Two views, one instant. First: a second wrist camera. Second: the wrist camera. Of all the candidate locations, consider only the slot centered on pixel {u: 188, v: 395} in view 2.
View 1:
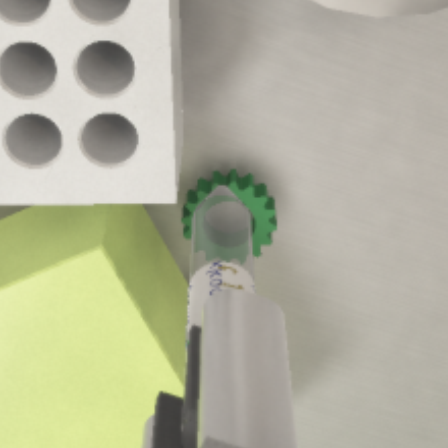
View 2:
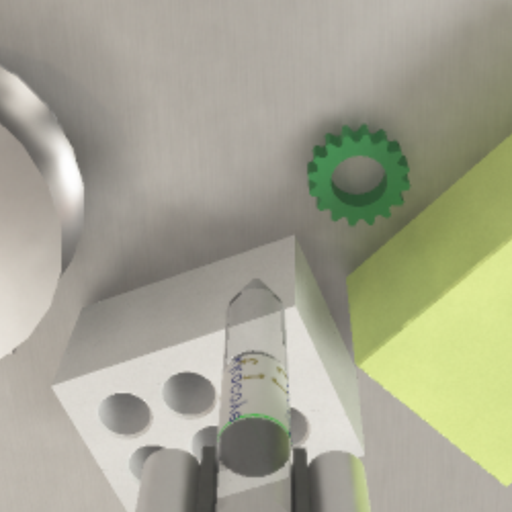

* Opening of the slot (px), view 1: (105,69)
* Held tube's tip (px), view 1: (221,190)
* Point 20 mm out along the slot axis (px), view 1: (91,106)
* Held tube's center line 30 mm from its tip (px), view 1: (221,274)
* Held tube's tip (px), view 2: (256,284)
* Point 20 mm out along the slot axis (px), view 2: (178,456)
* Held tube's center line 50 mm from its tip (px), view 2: (254,439)
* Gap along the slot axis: 0.3 cm
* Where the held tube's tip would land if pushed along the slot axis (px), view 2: (257,276)
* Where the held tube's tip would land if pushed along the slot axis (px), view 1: (221,183)
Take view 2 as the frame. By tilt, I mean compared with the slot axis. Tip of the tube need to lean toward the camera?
Yes
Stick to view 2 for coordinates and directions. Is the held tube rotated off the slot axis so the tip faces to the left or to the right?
Left
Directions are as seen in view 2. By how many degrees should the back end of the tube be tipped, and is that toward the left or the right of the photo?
2°, toward the left.
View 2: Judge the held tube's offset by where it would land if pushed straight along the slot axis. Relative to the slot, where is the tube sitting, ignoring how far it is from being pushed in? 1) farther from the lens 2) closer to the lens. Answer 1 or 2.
2
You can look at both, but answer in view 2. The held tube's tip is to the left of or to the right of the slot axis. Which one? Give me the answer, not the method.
Right
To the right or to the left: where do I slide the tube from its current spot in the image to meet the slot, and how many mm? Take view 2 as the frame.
To the left, 13 mm
